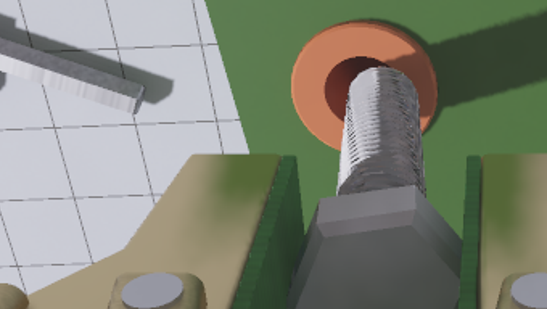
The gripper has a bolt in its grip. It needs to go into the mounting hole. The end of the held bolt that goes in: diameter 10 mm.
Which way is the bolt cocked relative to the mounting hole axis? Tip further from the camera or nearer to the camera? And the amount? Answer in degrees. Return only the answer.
9° further
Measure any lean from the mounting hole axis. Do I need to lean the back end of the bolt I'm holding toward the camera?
No.
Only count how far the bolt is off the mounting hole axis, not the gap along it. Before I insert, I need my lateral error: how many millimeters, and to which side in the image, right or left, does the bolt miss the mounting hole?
3 mm, right
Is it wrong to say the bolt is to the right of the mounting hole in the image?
No
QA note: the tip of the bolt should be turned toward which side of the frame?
Right
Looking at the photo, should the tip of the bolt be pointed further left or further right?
It should be pointed further right.
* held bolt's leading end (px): [382, 99]
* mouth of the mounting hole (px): [364, 92]
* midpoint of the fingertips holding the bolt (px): [387, 240]
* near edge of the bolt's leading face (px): [390, 67]
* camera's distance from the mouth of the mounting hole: 16.2 cm
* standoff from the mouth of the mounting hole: 0.002 m
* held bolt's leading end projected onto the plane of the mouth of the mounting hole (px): [384, 94]
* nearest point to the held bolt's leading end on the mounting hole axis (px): [362, 98]
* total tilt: 9°
